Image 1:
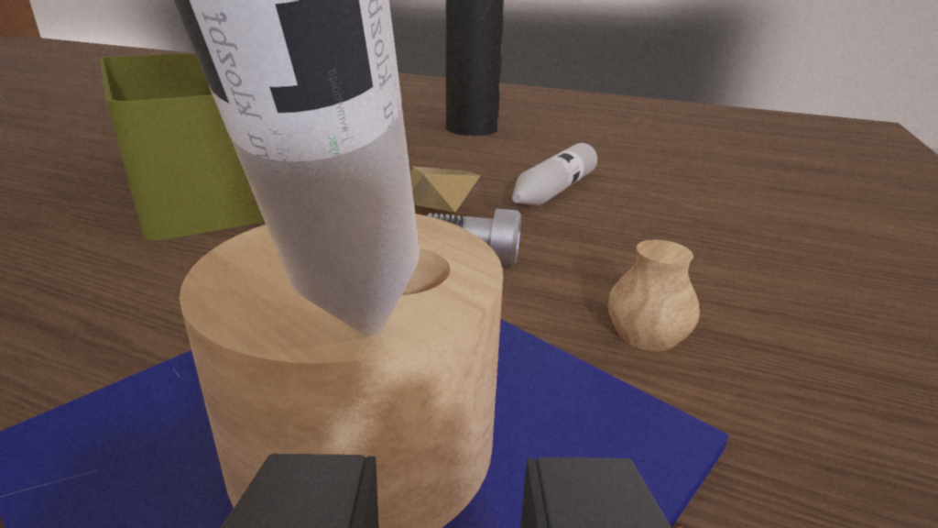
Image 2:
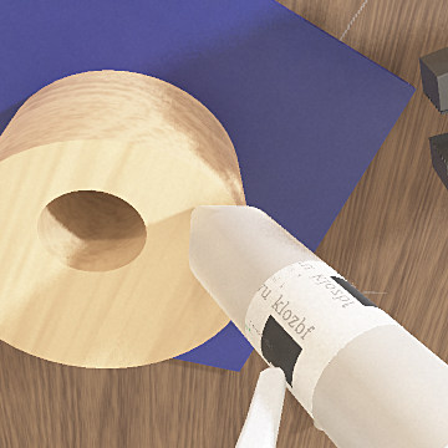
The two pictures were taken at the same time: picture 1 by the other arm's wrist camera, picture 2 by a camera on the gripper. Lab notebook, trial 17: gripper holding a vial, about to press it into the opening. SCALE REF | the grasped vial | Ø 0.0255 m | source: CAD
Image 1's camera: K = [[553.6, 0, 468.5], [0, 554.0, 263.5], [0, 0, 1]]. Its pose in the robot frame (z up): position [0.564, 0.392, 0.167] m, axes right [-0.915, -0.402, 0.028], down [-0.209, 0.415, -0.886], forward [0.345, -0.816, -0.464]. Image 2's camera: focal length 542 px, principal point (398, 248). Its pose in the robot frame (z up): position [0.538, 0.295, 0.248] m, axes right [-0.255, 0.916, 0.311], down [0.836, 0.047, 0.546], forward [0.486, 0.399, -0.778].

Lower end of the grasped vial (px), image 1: (371, 324)
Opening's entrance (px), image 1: (399, 269)
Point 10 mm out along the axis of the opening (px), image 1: (398, 236)
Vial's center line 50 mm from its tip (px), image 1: (323, 138)
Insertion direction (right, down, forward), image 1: [-0.03, 0.89, 0.46]
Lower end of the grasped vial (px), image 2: (201, 215)
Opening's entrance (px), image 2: (93, 232)
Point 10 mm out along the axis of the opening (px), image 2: (89, 251)
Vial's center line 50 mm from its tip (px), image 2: (283, 297)
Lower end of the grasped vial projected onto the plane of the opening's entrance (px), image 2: (201, 211)
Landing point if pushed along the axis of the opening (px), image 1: (371, 332)

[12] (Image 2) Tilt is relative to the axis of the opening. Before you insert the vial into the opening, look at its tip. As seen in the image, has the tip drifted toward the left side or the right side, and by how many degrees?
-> The left side, 20 degrees

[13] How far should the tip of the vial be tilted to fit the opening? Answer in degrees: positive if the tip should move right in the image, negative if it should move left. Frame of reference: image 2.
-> +20°

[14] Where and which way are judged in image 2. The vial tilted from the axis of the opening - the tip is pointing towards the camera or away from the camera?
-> Away

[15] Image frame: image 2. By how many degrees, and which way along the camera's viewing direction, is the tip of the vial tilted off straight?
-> 7° away from the camera

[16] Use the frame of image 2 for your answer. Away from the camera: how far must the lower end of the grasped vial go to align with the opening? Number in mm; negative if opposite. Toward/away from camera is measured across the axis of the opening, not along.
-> 10.9

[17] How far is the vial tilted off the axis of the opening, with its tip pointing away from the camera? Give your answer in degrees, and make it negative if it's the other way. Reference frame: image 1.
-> 20
